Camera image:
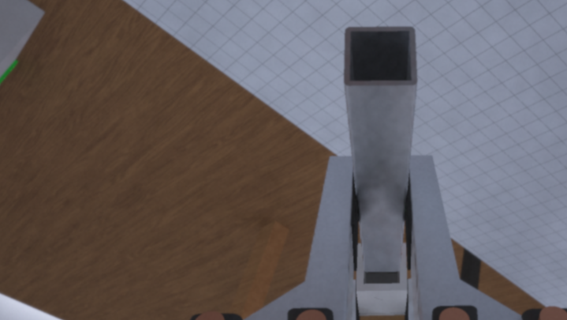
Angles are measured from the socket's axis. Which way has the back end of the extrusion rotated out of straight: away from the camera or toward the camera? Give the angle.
Toward the camera, 5°
